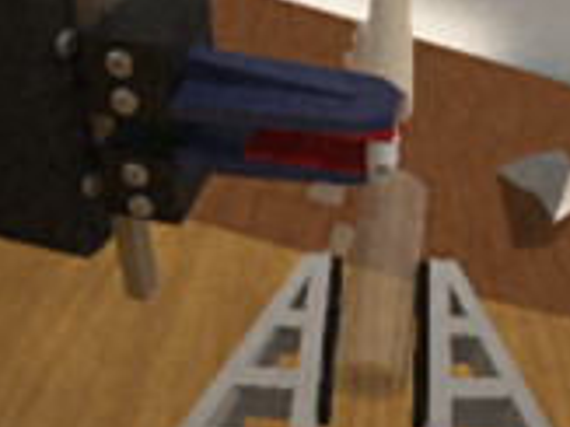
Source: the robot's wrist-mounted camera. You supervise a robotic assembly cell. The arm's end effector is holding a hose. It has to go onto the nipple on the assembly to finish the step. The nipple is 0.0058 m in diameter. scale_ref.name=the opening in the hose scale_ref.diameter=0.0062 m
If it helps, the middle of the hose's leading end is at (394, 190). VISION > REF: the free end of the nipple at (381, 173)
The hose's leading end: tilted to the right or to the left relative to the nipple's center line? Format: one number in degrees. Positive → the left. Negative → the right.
-4
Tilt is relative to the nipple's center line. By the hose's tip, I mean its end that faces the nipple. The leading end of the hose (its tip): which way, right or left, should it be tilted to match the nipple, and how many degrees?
Left, 4°
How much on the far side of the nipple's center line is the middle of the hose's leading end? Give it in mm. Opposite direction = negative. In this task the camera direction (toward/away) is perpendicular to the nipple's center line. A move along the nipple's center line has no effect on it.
-4.6
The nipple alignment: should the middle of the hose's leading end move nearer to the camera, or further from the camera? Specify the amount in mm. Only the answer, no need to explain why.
Further, 4.6 mm
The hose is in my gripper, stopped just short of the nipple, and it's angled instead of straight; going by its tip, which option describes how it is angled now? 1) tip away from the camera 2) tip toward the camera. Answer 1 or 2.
2
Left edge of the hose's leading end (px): (364, 187)
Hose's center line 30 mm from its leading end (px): (373, 340)
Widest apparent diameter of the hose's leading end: 62 px
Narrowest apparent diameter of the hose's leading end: 43 px
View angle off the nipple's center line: 36°
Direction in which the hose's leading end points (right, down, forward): [0.13, -0.56, 0.82]
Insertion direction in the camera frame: [0.06, -0.45, 0.89]
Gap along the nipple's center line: 11.2 mm
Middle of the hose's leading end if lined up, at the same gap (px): (379, 211)
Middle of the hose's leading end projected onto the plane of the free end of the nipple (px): (395, 152)
